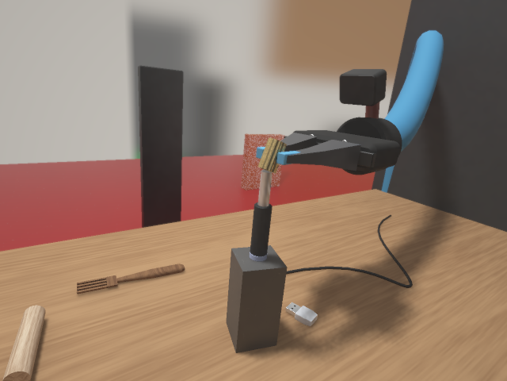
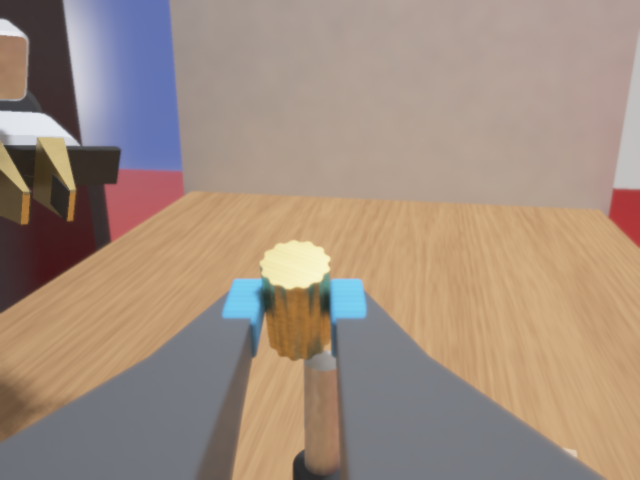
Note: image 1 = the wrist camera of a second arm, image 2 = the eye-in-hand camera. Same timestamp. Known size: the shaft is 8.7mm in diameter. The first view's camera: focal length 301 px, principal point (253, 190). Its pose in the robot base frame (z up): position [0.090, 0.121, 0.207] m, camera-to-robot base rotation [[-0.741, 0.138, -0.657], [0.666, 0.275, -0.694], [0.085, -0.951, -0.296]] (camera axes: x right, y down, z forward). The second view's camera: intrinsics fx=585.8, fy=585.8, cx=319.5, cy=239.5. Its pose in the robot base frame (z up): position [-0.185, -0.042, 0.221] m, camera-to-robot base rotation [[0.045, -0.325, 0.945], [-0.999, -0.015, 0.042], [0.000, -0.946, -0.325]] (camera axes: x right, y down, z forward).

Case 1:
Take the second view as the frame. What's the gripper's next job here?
Tilt the gripped dial's top 21.7° away from the viewer, pivoting on its bottom. Move the gripped dial 5.3 mm to the right and 6.2 mm toward the viewer. Then push it straight on.

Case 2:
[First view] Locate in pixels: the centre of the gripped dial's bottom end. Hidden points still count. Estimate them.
(266, 170)

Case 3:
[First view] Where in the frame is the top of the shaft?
(266, 171)

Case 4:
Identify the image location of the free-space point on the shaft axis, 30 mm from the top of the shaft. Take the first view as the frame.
(270, 131)

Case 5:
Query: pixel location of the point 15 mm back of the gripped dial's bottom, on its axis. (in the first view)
(274, 151)

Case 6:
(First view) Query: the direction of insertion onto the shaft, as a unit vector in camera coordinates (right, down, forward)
[-0.09, 0.95, 0.30]

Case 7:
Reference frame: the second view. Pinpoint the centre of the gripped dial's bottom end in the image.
(299, 335)

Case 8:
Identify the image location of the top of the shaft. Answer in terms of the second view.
(323, 360)

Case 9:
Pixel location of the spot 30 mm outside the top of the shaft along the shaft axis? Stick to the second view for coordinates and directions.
(323, 231)

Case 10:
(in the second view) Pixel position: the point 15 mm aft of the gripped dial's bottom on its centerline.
(296, 289)

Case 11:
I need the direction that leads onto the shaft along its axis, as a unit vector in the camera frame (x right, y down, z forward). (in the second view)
[0.00, 0.95, 0.32]

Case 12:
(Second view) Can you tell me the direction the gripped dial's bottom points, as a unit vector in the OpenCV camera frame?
[0.02, 0.76, 0.65]

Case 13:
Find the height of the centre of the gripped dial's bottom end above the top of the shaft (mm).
2.8 mm

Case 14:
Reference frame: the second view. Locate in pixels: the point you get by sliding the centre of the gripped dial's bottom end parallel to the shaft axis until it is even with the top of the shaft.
(299, 346)

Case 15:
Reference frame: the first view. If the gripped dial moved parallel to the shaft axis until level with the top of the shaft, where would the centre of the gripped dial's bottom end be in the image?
(266, 173)
